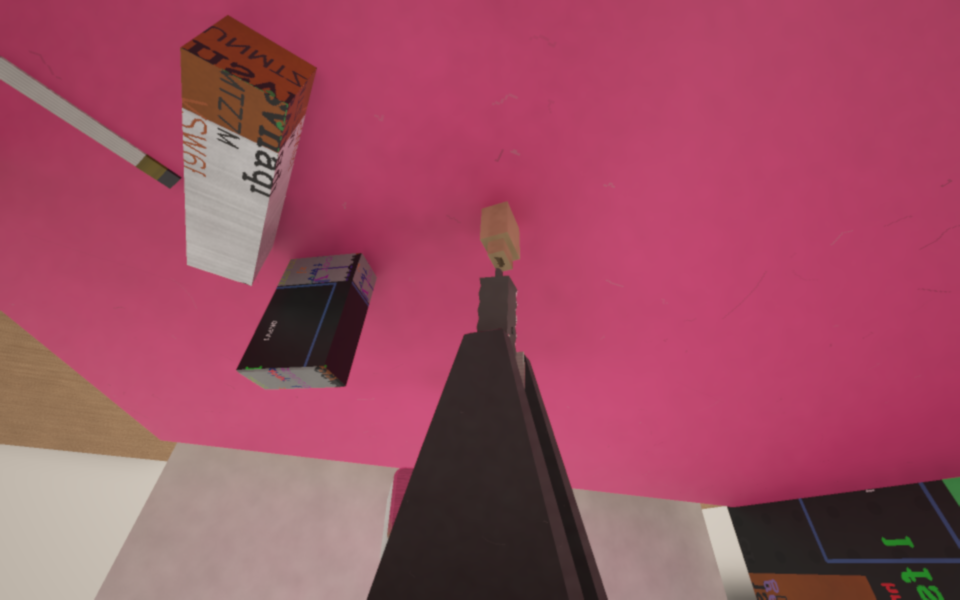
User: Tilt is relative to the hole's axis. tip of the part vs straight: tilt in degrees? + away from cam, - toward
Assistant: -16°

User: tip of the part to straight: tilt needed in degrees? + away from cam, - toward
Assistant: +16°

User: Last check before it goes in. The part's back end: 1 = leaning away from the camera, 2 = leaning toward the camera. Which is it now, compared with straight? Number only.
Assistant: 1
